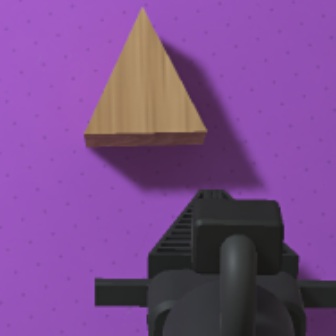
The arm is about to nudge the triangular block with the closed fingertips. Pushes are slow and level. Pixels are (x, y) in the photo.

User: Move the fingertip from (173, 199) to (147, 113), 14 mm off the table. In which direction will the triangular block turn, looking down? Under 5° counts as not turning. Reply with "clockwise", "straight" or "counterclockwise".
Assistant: straight
